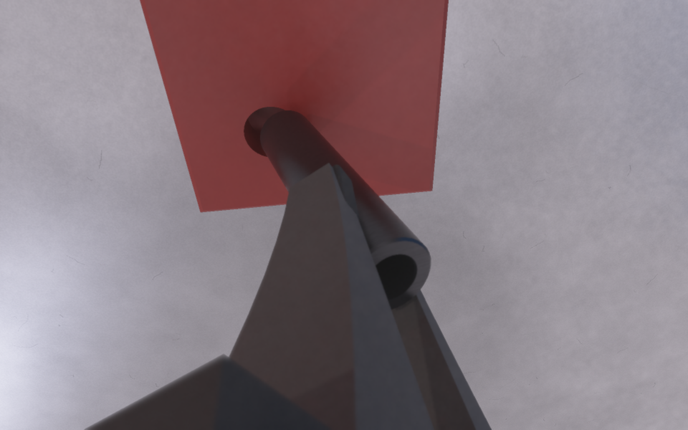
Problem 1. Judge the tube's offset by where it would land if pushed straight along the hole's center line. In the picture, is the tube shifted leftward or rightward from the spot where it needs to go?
It's shifted rightward.

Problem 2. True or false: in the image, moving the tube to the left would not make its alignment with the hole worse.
True

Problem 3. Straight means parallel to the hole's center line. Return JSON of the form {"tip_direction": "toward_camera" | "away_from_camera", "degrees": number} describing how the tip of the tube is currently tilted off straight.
{"tip_direction": "away_from_camera", "degrees": 7}

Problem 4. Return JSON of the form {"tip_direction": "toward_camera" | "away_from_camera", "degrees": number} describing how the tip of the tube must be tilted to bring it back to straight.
{"tip_direction": "toward_camera", "degrees": 7}

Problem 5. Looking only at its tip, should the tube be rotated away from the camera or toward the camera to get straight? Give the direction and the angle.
Toward the camera, 7°

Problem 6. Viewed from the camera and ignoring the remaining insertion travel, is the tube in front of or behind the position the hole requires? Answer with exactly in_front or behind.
in_front

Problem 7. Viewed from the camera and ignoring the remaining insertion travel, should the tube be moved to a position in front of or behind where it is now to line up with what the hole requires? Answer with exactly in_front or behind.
behind

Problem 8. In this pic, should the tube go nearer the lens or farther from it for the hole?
Farther

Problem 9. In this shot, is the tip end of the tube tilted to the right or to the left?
It's tilted to the left.

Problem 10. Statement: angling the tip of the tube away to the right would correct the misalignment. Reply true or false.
true

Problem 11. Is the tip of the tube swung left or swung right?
It's swung left.
